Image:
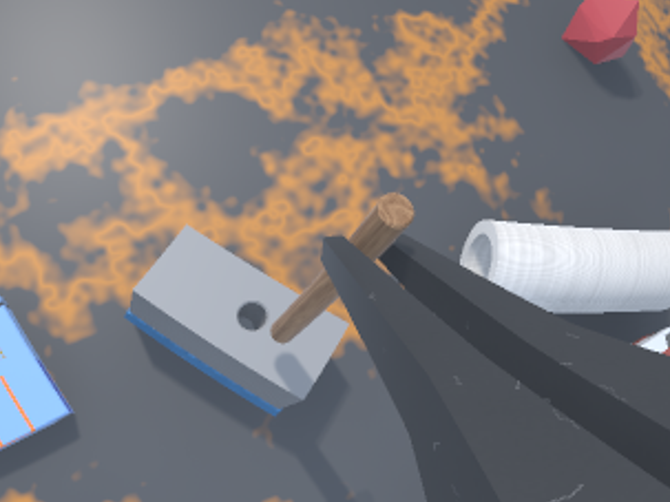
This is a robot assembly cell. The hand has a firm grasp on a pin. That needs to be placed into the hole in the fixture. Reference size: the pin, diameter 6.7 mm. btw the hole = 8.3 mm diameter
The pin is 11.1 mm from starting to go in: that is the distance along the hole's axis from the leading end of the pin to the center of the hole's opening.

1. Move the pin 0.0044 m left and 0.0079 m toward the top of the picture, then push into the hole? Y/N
No. Swing the pin's back end 2.6° toward the bottom of the picture, pivoting on its tip. Then make that move, and push it straight in.
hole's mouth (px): x=252, y=316
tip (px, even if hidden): x=282, y=331
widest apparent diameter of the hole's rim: 29 px
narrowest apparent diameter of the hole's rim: 28 px
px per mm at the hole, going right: 3.5
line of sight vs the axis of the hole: 18.8°
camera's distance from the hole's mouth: 17.0 cm
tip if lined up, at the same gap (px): x=262, y=305
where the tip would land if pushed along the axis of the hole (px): x=271, y=340
